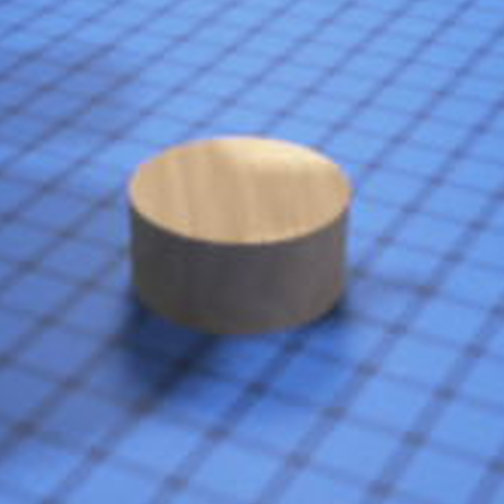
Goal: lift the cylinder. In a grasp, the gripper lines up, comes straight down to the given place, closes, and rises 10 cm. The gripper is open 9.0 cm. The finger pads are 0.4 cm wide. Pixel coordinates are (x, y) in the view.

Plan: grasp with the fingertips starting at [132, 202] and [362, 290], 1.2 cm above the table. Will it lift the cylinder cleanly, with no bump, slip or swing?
Yes.
